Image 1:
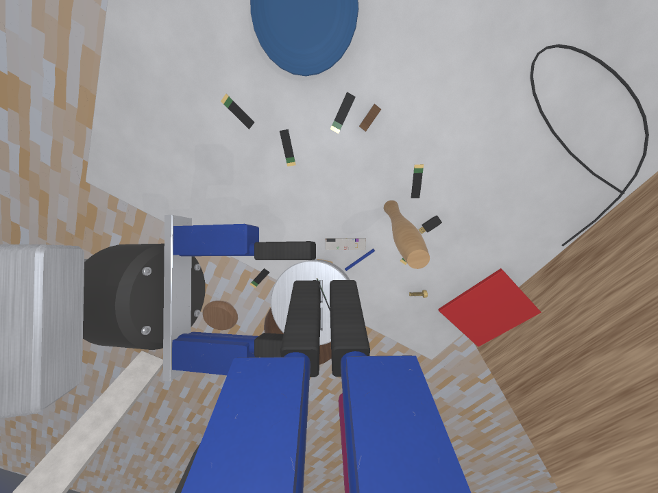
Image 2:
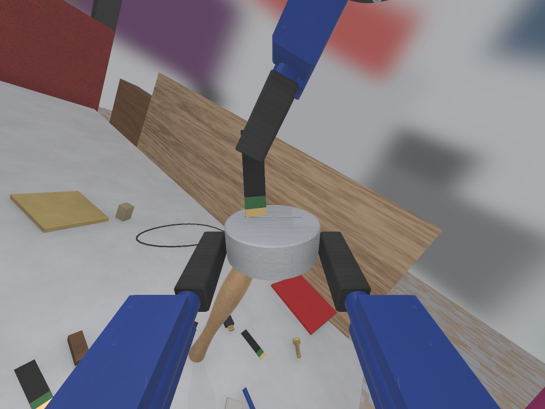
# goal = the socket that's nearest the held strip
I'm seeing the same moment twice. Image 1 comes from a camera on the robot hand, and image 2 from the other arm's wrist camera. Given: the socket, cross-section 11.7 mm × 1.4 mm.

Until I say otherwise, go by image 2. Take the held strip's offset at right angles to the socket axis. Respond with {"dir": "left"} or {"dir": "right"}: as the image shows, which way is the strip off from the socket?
{"dir": "left"}
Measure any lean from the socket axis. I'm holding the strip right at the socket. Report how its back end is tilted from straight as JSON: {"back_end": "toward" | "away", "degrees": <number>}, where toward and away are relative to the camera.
{"back_end": "away", "degrees": 11}
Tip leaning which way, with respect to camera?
Toward the camera.
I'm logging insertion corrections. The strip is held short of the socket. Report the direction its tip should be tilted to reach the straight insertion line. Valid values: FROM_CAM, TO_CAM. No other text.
FROM_CAM
